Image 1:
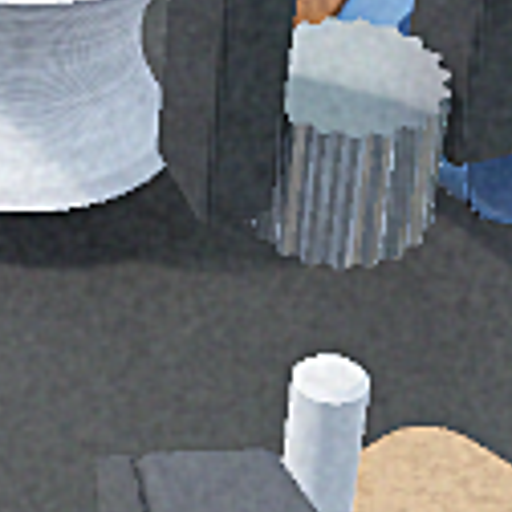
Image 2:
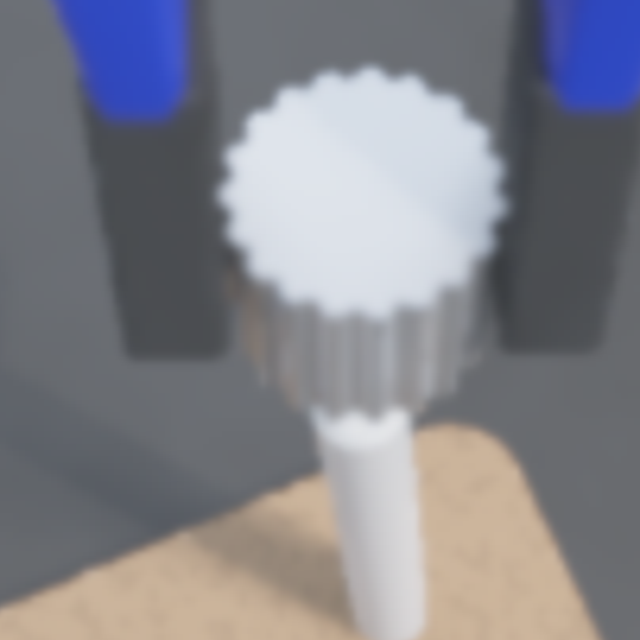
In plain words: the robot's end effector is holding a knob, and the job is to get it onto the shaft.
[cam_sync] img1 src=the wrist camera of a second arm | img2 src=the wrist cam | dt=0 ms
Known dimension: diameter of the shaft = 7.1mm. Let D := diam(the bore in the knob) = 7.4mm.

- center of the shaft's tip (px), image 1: [331, 372]
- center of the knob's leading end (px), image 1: [336, 206]
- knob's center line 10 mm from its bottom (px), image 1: [346, 117]
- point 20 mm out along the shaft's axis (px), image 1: [353, 190]
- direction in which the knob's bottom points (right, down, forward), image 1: [0.00, 0.77, 0.64]
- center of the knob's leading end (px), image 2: [361, 309]
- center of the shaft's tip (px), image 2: [358, 398]
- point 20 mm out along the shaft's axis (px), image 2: [342, 289]
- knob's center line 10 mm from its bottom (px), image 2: [363, 230]
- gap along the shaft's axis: 0.018 m
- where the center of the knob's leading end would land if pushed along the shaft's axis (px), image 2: [374, 407]
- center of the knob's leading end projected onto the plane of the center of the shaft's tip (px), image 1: [316, 370]
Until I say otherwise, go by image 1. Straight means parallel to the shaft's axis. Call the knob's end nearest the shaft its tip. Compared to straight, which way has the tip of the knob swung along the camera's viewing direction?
Away from the camera
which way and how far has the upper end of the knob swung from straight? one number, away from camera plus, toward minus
-7°
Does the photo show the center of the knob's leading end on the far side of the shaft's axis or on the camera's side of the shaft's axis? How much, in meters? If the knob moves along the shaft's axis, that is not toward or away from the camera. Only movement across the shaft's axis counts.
0.000 m
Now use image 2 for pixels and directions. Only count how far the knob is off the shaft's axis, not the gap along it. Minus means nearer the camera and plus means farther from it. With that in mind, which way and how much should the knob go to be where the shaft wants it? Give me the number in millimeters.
+1 mm
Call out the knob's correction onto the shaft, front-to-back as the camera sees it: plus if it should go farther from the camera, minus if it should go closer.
+1 mm
